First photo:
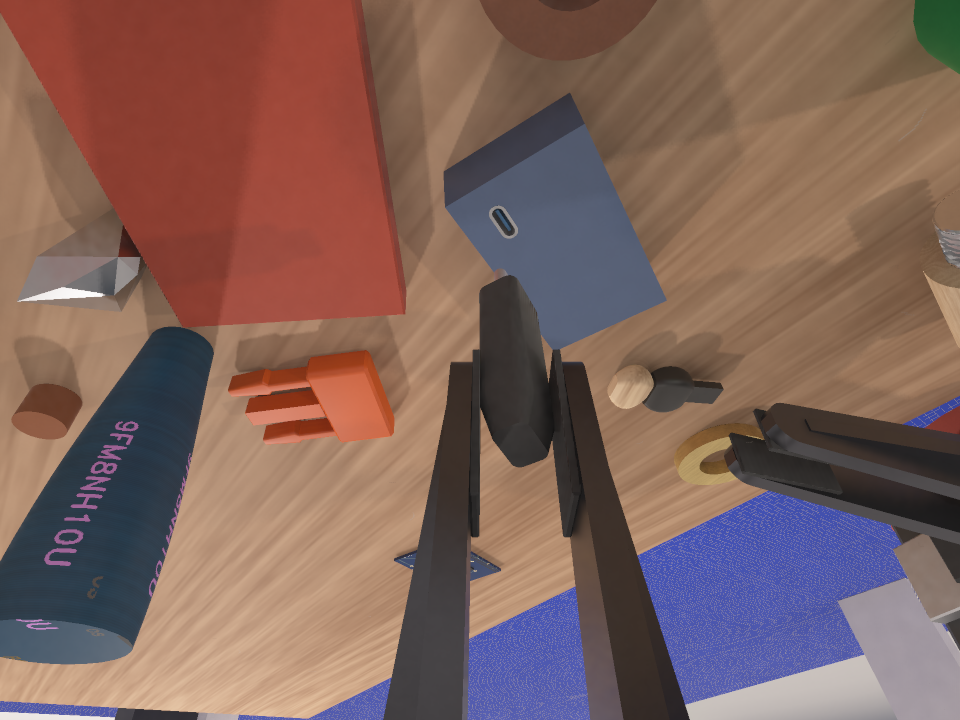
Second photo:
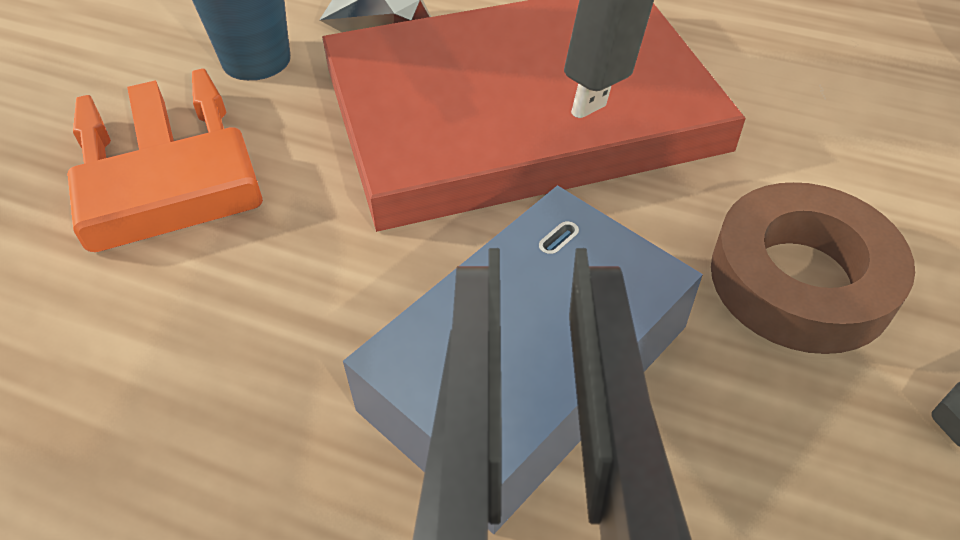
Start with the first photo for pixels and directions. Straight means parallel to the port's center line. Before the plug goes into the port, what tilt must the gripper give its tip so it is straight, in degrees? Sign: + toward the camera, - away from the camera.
+10°
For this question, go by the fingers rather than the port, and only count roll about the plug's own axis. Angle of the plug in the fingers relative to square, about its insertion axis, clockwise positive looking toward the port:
-29°
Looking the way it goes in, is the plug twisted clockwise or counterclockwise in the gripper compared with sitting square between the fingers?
It's twisted counterclockwise in the gripper.
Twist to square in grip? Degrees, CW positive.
+29°
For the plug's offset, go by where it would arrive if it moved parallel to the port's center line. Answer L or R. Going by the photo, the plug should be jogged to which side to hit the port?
R
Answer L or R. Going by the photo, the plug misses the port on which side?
L
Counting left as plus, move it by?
-2 mm
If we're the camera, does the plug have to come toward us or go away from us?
away from us
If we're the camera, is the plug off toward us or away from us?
toward us
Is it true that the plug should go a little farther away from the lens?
Yes
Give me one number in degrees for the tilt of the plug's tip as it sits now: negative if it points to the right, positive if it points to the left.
-2°
